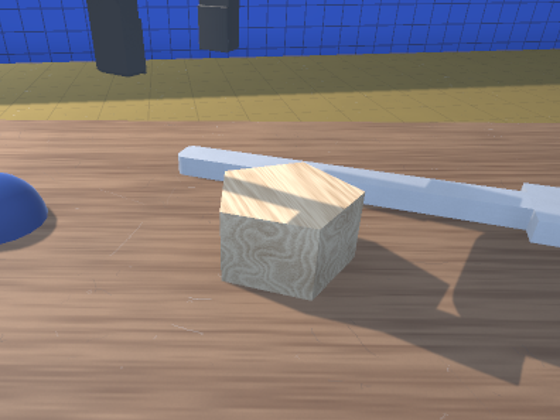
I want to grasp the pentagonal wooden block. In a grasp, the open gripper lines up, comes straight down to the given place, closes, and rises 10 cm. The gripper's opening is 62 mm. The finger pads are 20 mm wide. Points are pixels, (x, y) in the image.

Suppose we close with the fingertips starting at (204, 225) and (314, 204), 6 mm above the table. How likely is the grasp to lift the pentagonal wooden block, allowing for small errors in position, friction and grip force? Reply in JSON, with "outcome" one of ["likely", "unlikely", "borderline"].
{"outcome": "likely"}
